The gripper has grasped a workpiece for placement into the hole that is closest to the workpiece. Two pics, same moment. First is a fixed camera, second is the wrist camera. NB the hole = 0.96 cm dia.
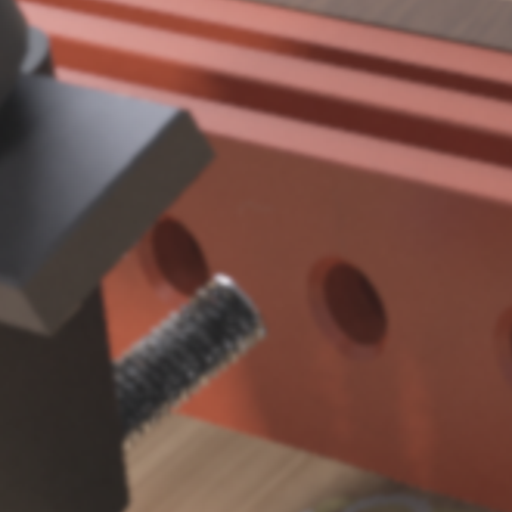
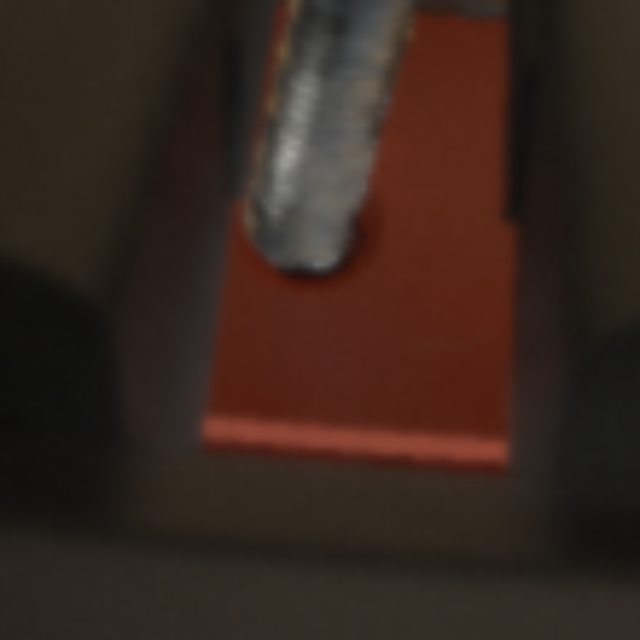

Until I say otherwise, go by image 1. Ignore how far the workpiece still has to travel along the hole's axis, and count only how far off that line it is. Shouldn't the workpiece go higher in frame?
No

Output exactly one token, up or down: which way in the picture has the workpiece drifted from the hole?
up

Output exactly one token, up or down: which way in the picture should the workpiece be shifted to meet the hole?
down

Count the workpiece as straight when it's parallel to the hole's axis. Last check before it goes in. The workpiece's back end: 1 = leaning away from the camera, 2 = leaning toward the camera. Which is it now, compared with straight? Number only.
1

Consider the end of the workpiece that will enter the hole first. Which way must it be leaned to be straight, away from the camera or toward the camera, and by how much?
Away from the camera, 17°

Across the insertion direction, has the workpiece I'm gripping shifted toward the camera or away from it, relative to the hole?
It has shifted toward the camera.

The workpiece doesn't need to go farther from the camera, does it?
Yes, it does.

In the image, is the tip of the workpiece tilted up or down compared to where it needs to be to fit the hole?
up

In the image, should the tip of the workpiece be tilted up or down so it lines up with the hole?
down
